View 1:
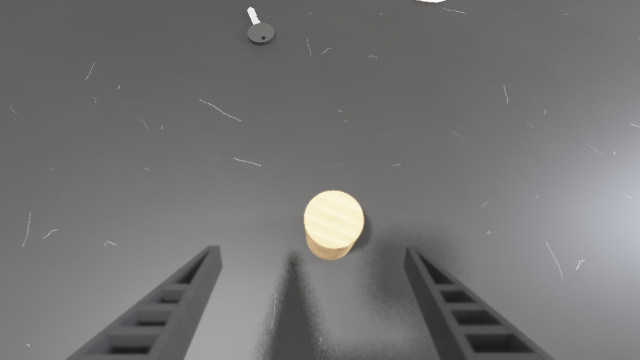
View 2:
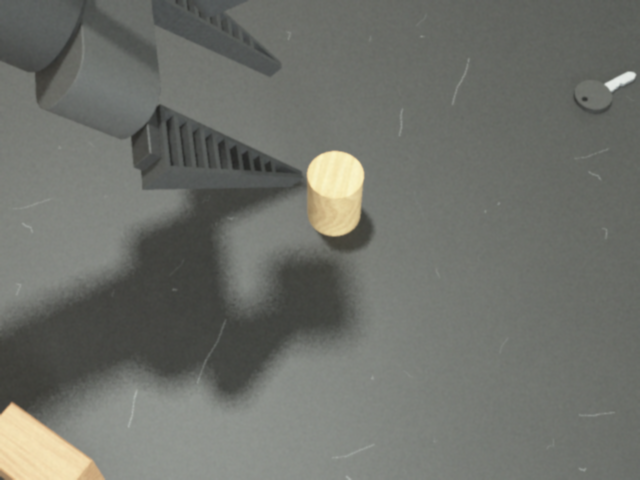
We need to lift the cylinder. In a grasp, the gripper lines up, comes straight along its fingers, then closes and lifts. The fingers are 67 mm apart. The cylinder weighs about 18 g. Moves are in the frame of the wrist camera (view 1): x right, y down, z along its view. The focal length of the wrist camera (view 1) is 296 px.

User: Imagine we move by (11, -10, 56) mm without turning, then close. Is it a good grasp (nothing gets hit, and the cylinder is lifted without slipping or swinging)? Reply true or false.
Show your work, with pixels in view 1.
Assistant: Open fingertips: (275, 212) and (396, 213)
Their height above the table: 33 mm
Way in: clear.
The fingers overlap it by 16 mm from their tips.
Width at the pads: 30 mm
Once gripped, the pads press on it head-on.
Weight: about 18 g
Center of mass: (331, 227)
The pads can hold that.
Answer: true
